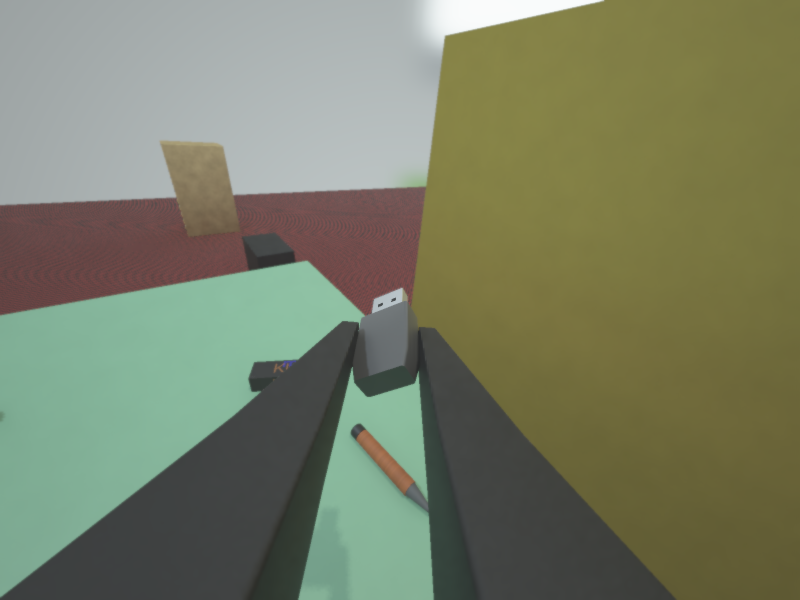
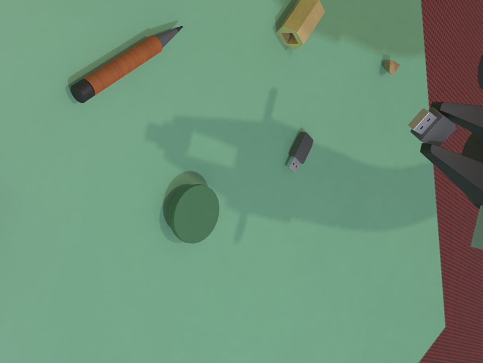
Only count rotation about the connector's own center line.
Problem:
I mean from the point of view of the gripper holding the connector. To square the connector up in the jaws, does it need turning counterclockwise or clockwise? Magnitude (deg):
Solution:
Clockwise, 31°

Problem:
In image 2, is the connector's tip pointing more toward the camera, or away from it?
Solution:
Toward

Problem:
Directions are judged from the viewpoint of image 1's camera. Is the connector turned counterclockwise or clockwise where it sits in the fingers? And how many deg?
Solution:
Counterclockwise, 31°
